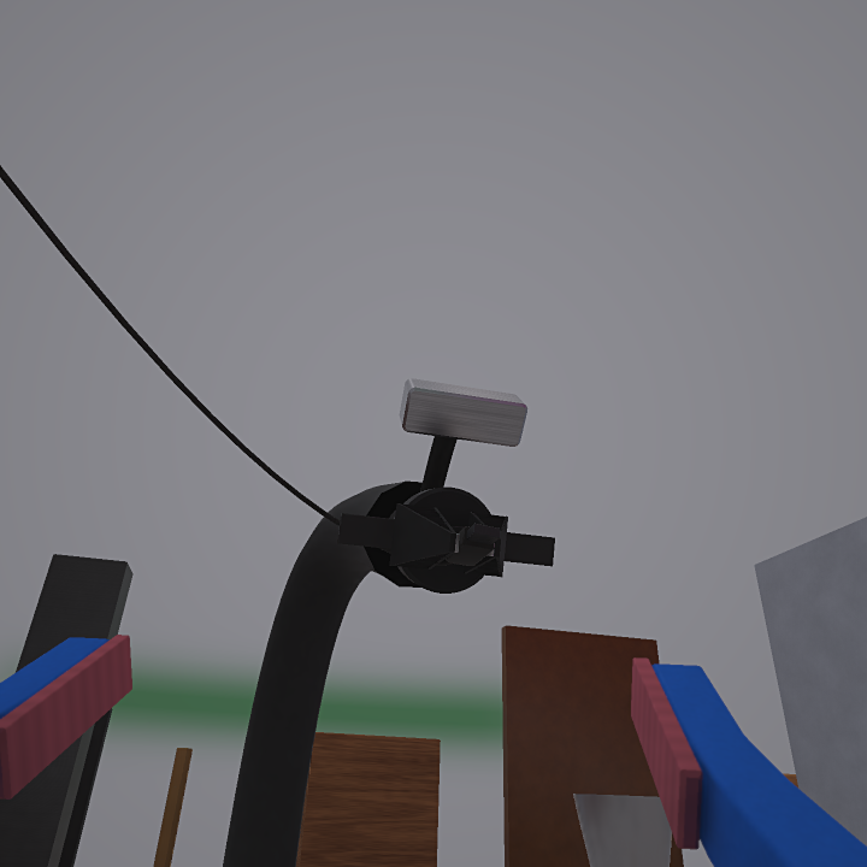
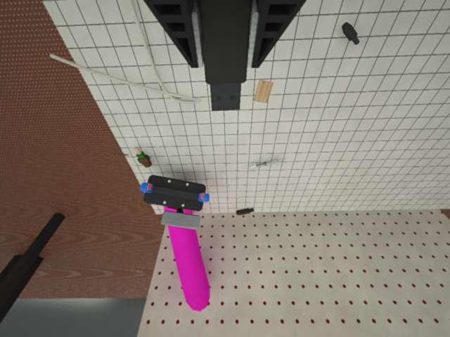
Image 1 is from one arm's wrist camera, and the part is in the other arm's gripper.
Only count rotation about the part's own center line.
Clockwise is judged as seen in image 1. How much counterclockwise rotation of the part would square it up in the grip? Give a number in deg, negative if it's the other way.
5
